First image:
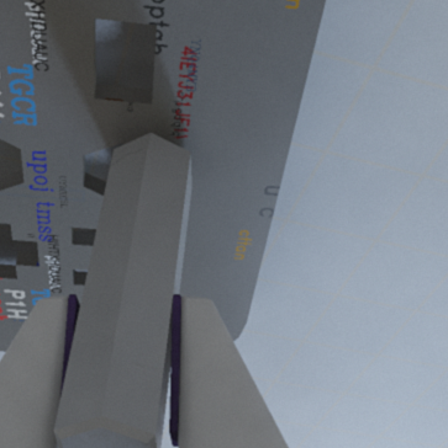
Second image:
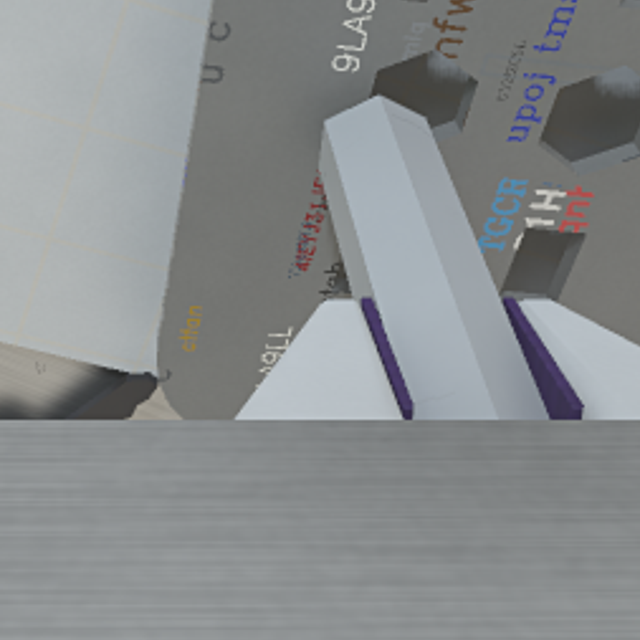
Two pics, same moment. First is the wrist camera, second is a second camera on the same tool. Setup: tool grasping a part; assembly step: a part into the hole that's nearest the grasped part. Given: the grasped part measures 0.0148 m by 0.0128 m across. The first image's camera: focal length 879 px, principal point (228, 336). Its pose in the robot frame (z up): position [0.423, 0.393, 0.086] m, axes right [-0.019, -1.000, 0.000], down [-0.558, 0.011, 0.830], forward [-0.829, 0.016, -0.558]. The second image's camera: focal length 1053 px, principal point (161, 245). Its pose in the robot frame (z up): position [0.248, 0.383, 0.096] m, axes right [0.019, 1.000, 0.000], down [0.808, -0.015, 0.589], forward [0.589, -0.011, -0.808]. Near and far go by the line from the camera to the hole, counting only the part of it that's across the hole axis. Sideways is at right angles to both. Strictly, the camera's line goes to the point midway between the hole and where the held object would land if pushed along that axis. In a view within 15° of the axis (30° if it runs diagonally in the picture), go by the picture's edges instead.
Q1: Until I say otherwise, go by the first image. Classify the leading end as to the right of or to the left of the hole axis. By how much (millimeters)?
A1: right, 5.5 mm

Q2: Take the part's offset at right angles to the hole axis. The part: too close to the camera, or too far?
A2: Too close

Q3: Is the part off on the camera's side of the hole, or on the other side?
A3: the camera's side

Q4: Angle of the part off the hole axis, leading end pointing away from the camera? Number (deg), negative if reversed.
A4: 5

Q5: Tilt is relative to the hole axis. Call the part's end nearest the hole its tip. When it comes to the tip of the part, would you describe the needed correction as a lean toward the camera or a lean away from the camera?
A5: Toward

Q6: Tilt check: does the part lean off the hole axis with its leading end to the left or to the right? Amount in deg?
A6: right, 4°

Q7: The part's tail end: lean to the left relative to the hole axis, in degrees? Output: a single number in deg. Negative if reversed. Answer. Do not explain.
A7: 4

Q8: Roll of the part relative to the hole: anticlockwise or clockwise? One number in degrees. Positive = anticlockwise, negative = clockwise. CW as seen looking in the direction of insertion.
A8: 7

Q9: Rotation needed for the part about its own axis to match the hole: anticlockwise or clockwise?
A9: clockwise
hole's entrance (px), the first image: (120, 174)
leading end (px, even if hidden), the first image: (154, 164)
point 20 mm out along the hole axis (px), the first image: (112, 264)
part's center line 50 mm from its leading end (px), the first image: (114, 405)
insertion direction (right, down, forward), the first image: [0.00, -0.83, 0.56]
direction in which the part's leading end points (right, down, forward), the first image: [0.05, -0.77, 0.64]
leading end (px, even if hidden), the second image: (369, 138)
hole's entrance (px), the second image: (419, 102)
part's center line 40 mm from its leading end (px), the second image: (449, 375)
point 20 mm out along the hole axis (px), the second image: (455, 188)
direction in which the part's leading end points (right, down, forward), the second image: [-0.05, -0.67, 0.74]
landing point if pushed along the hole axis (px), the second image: (367, 131)
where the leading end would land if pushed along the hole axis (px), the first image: (154, 157)
